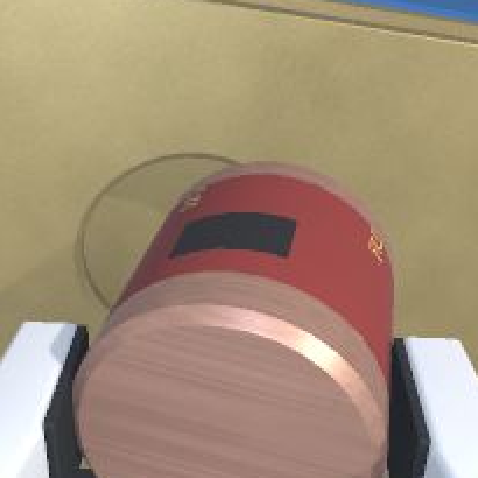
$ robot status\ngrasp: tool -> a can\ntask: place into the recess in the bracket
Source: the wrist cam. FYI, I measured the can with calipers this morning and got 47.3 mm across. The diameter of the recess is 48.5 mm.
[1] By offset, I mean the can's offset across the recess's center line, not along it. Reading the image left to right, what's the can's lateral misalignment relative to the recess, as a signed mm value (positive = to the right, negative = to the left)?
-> +17.5 mm
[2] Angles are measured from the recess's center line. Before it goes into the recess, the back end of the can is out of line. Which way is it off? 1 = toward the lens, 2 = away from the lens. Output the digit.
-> 1
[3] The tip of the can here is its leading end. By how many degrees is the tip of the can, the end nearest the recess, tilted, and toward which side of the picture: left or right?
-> 18° to the right
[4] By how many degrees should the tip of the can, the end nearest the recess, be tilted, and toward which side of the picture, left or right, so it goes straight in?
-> 18° to the left
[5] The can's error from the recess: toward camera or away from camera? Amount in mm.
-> Toward camera, 7.4 mm.
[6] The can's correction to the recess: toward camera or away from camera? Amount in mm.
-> Away from camera, 7.4 mm.
